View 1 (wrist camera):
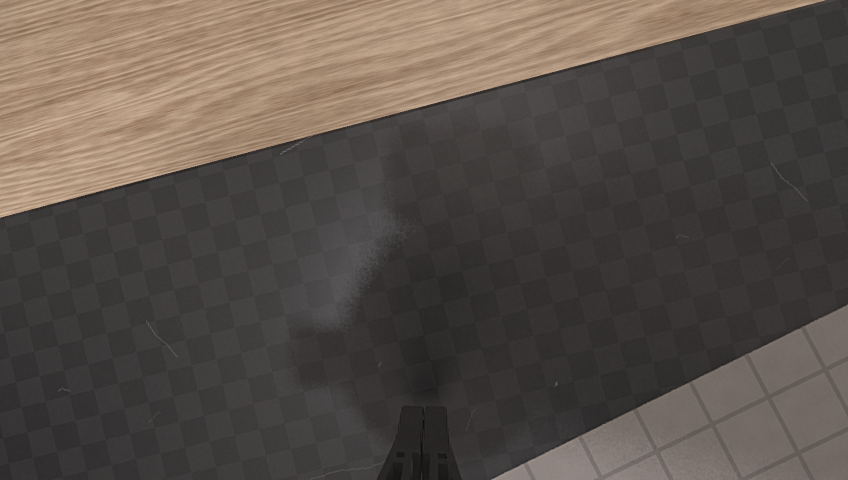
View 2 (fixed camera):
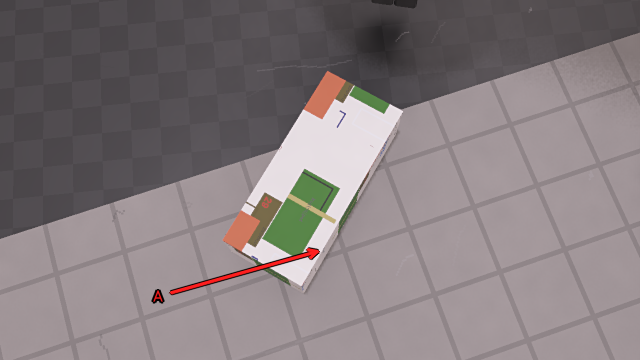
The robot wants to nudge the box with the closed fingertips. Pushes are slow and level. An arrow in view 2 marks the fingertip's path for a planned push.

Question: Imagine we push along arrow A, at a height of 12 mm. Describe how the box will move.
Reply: It slides, and turns counterclockwise by about 25° (seen from above).
